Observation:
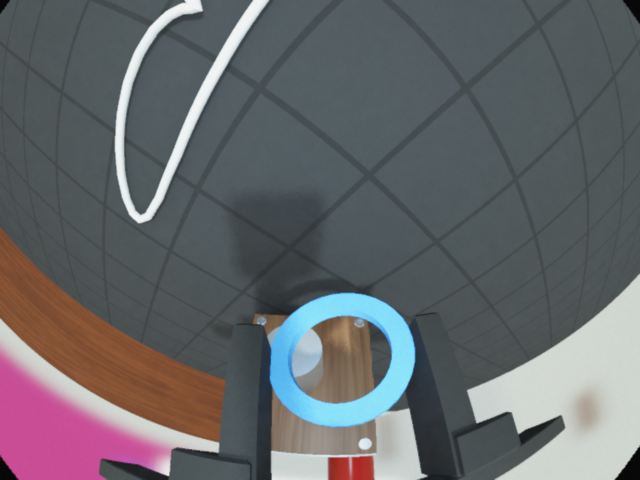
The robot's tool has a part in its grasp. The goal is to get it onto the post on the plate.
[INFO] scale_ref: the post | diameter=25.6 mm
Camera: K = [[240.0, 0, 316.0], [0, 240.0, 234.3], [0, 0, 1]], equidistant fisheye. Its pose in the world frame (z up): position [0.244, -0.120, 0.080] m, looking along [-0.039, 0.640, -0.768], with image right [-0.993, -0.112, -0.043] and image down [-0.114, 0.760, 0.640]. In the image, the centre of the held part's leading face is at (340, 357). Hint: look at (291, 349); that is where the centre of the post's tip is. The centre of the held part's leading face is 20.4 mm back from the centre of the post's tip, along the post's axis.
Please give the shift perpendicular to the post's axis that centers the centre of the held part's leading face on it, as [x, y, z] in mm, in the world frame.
[19.6, 3.3, -11.4]
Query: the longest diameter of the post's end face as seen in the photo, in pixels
60 px
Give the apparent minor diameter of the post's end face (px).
53 px
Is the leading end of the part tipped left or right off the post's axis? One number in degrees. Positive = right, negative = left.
10
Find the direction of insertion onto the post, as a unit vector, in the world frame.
[-0.16, 0.99, 0.00]
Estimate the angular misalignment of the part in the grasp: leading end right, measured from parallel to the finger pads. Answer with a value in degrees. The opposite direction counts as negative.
14
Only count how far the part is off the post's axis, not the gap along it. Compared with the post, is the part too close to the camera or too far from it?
Too close
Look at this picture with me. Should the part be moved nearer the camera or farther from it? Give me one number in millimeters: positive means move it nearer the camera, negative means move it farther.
-15.3 mm
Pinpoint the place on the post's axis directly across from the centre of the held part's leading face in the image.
(283, 326)
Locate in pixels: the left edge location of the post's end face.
(262, 352)
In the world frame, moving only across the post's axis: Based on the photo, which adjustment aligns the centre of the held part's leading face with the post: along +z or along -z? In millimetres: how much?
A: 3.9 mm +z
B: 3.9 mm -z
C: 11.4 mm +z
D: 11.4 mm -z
D
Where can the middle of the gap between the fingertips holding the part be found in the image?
(338, 337)
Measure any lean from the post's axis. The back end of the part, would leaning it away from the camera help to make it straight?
No
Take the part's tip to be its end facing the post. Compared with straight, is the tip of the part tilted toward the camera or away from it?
The tip is tilted 2° toward the camera.
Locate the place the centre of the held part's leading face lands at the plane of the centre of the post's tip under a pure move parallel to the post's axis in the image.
(339, 375)
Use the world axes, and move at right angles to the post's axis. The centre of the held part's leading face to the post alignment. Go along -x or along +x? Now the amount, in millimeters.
+x, 19.6 mm
